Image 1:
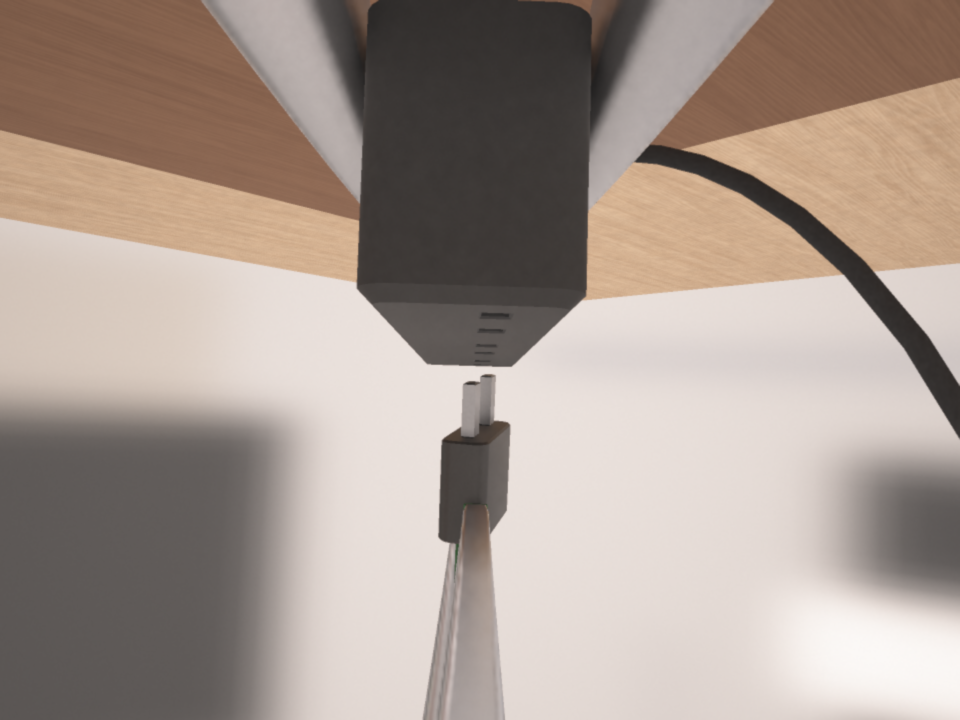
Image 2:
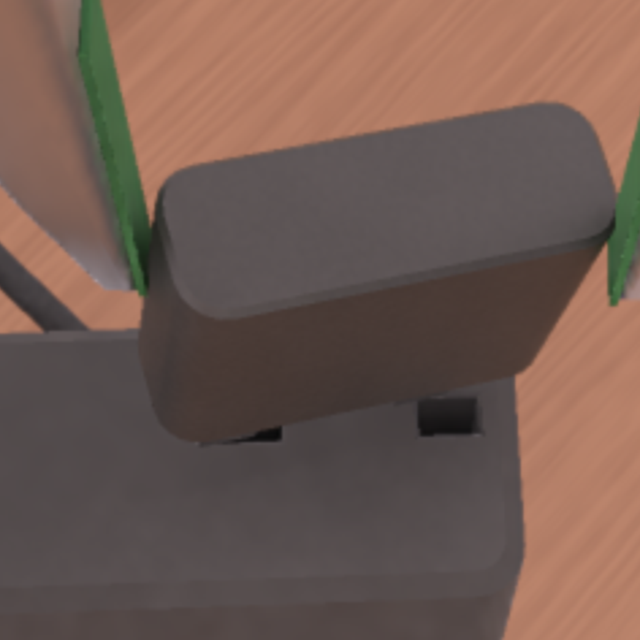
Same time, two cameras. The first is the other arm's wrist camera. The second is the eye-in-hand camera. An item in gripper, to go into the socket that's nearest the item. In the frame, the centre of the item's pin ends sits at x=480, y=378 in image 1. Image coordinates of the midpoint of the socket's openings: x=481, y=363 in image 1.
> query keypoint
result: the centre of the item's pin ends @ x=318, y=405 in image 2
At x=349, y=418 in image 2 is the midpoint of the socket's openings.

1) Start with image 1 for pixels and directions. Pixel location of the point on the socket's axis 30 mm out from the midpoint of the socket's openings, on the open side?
x=478, y=457
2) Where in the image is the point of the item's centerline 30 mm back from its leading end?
x=476, y=471
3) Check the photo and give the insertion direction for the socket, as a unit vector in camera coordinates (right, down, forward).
[0.03, -1.00, 0.07]
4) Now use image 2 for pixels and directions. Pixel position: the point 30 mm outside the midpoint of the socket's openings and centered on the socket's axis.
x=348, y=304
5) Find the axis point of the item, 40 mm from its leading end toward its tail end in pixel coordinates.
x=379, y=240
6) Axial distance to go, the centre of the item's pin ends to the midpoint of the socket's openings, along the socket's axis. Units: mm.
5 mm
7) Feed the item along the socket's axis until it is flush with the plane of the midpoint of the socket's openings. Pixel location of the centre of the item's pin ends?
x=319, y=422
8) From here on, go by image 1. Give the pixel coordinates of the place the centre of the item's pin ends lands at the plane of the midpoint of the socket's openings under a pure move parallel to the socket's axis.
x=480, y=362
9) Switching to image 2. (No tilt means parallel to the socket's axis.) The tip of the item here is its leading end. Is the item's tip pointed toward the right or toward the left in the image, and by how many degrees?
Toward the left, 9°
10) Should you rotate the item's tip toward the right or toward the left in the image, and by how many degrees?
Toward the right, 9°
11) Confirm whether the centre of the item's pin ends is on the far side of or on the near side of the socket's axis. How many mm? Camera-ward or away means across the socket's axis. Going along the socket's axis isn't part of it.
0 mm
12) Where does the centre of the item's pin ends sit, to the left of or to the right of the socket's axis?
Left
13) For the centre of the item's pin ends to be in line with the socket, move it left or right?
Right
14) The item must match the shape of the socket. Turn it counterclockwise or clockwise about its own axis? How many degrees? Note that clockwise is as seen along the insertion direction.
Clockwise, 14°
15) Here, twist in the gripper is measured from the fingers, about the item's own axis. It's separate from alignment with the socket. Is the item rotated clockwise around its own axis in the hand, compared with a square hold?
No
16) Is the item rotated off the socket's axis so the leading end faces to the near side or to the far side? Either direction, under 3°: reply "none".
none
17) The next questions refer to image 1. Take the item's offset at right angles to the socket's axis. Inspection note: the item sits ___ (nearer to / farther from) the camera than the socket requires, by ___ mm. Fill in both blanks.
Nearer to, 3 mm
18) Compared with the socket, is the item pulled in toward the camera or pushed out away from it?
Pulled in
